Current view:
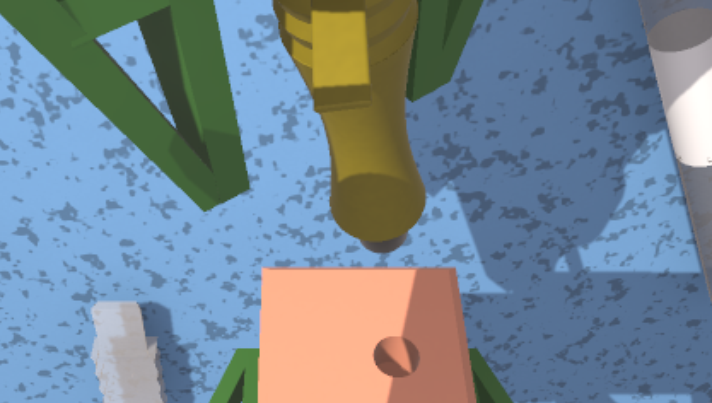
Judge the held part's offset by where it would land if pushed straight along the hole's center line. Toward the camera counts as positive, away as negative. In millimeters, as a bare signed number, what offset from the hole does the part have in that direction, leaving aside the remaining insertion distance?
-3.7
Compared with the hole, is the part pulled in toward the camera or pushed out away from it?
Pushed out
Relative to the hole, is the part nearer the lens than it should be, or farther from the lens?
Farther
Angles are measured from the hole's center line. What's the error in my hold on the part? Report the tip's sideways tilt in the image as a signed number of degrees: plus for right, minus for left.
8°
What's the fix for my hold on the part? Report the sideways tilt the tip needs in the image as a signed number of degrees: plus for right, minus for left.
-8°
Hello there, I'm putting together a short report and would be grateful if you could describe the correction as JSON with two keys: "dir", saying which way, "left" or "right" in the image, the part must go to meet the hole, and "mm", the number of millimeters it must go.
{"dir": "right", "mm": 4.1}
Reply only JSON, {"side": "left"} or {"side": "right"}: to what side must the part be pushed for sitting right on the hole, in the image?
{"side": "right"}
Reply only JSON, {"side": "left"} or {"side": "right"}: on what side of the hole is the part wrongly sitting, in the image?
{"side": "left"}
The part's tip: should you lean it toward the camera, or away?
toward
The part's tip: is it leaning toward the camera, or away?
away
